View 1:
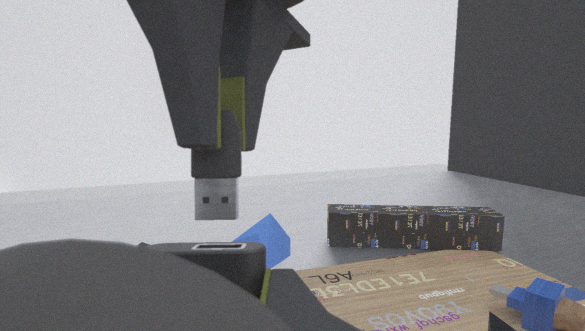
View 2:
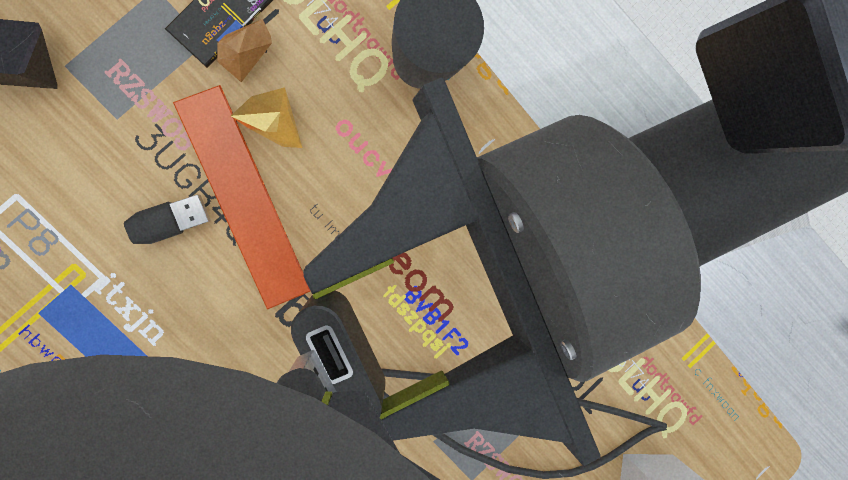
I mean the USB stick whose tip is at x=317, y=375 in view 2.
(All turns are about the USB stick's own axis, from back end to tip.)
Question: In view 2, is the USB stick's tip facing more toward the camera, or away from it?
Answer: away

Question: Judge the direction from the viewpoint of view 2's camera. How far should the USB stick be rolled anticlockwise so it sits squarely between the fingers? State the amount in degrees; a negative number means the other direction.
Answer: -23

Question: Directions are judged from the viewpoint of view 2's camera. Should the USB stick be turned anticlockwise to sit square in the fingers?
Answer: no

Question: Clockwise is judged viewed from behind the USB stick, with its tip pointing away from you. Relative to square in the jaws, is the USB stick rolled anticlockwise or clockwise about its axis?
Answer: anticlockwise
